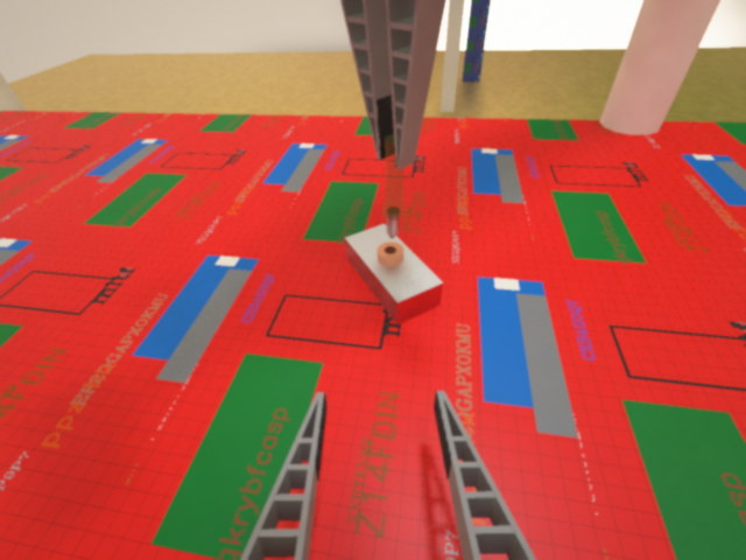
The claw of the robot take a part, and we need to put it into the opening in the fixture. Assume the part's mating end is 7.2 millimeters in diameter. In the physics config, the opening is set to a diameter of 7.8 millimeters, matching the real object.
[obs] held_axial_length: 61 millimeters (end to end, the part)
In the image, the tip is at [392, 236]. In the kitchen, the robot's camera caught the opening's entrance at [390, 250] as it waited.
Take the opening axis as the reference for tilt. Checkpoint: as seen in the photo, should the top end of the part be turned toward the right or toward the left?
left
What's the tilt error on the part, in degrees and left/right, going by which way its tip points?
3° left
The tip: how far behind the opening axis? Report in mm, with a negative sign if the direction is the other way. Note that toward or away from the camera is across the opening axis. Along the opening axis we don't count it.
+4.2
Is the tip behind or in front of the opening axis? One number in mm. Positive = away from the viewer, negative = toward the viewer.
+4.2
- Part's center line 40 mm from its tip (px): [395, 177]
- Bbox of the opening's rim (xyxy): [384, 246, 396, 254]
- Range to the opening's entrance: 22.8 cm
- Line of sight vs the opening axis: 51 deg
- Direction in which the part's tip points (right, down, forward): [0.00, 0.72, 0.70]
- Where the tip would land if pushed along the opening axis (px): [392, 245]
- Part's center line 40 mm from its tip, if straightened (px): [391, 177]
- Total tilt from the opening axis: 3 deg
